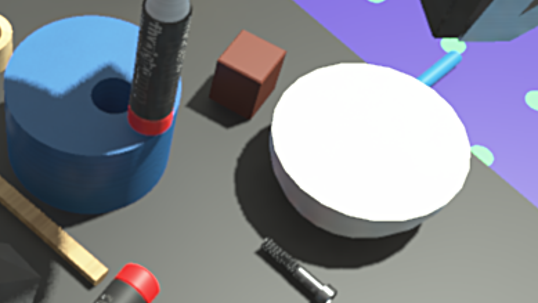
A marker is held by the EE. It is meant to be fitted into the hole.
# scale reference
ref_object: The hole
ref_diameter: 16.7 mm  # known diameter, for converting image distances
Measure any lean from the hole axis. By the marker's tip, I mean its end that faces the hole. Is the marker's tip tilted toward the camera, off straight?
Yes.
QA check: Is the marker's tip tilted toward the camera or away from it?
The tip is tilted 3° toward the camera.
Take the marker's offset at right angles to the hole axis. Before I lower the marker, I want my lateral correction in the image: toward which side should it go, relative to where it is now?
The left.
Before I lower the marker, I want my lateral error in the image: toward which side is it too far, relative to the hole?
The right.
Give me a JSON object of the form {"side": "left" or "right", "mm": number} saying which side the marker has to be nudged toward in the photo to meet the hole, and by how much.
{"side": "left", "mm": 13}
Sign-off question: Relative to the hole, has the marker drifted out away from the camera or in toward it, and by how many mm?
In toward the camera, 10 mm
